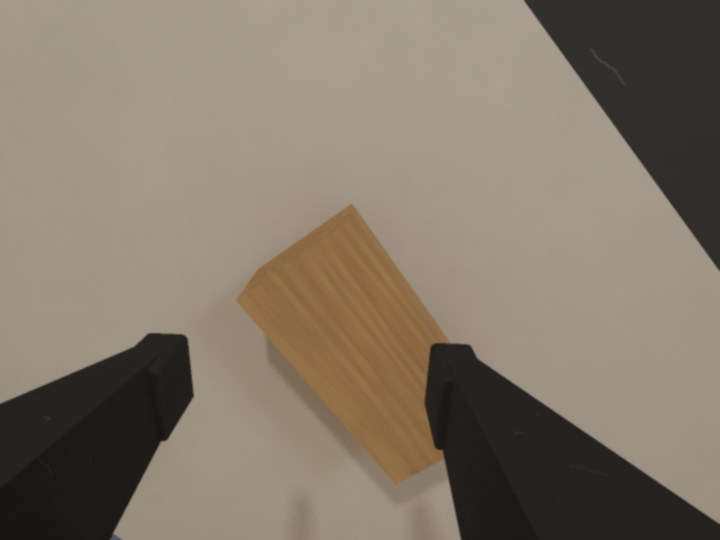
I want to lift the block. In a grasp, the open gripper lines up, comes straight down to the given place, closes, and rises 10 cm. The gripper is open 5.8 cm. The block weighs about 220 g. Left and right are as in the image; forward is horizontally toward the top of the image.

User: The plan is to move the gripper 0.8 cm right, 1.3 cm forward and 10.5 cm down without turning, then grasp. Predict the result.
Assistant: It slips out as the fingers close.
